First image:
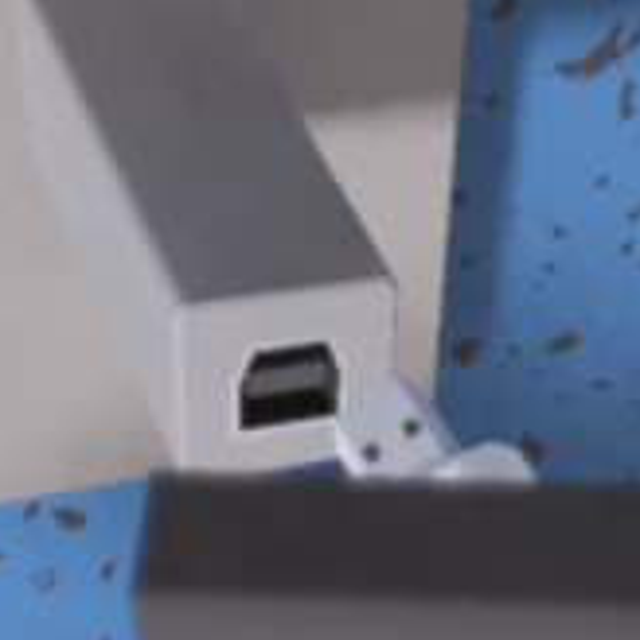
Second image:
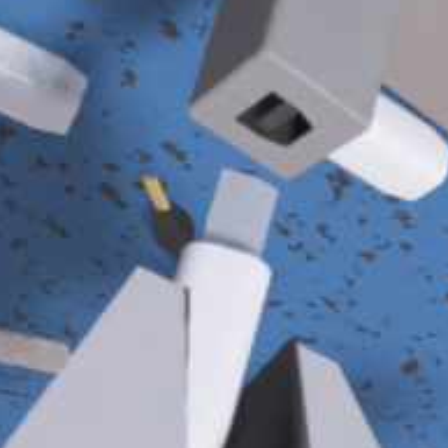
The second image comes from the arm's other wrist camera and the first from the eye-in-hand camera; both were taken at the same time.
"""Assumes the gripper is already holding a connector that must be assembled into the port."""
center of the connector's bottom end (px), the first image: x=382, y=423
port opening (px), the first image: x=289, y=385
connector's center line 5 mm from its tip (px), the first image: x=406, y=463
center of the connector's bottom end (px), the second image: x=247, y=192
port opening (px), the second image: x=276, y=121
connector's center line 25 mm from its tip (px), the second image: x=197, y=369
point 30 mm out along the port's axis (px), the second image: x=219, y=331
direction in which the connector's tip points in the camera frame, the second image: [0.24, -0.92, 0.30]
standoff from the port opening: 7.6 mm
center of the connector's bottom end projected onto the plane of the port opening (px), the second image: x=261, y=142
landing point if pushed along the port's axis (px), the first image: x=349, y=363

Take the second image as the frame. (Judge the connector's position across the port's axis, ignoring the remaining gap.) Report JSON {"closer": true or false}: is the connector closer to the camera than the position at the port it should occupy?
{"closer": false}

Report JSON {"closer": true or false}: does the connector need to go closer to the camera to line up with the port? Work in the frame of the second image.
{"closer": true}

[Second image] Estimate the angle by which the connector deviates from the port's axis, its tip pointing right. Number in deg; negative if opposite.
1

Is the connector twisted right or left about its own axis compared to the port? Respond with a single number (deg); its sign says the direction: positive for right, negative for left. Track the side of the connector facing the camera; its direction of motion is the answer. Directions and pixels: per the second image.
-28

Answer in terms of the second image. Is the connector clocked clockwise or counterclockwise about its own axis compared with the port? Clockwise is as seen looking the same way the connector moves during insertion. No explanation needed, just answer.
counterclockwise

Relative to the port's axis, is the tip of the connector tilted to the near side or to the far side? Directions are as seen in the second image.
near side

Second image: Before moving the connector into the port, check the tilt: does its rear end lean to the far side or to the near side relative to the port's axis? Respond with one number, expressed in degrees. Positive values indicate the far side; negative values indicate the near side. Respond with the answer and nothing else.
2
